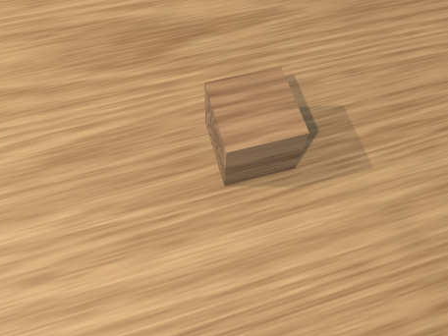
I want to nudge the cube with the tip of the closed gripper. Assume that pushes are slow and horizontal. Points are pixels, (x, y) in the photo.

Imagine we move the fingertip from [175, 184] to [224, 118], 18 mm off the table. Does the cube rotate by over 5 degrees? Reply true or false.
true
